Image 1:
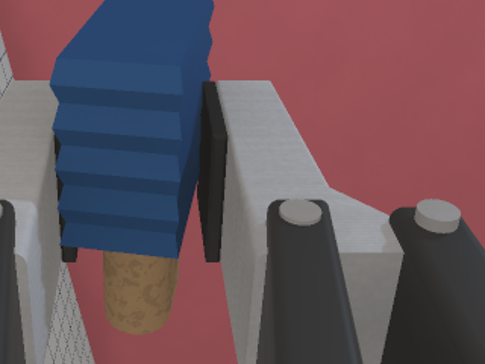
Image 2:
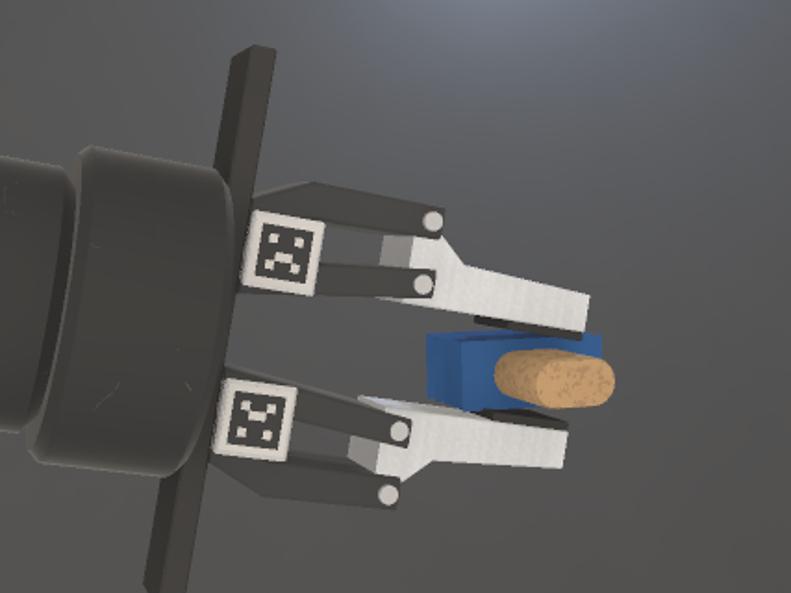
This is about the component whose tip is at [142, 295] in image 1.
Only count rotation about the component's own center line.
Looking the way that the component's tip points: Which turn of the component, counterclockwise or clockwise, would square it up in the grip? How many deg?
11° counterclockwise

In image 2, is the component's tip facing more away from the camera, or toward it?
toward

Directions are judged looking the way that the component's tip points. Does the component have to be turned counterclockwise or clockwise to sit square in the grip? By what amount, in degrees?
11° counterclockwise
